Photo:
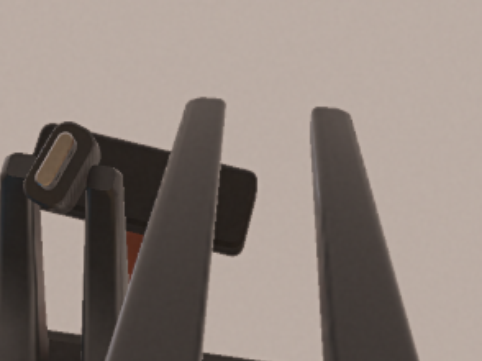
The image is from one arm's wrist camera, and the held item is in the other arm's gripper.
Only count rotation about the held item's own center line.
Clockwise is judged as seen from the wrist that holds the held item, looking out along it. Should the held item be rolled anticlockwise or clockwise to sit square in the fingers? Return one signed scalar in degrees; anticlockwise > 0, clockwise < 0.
-18

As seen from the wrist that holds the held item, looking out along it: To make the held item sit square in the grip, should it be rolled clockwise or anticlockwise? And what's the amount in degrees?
clockwise, 18°

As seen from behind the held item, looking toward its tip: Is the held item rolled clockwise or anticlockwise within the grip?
anticlockwise

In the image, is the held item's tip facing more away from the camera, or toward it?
toward
